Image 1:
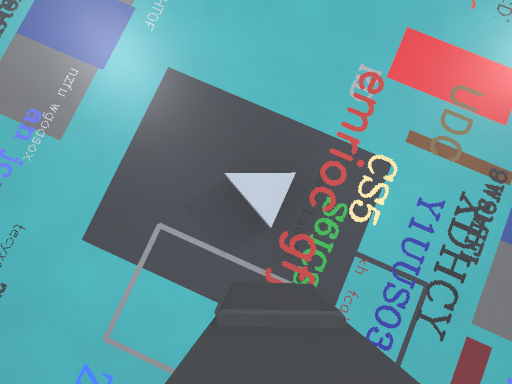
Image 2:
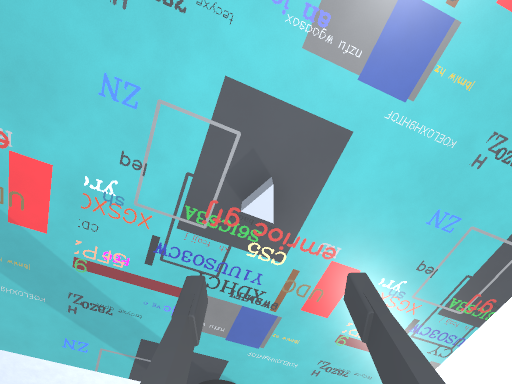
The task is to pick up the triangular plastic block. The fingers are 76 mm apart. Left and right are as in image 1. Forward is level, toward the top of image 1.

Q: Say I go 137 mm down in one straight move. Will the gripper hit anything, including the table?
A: Yes
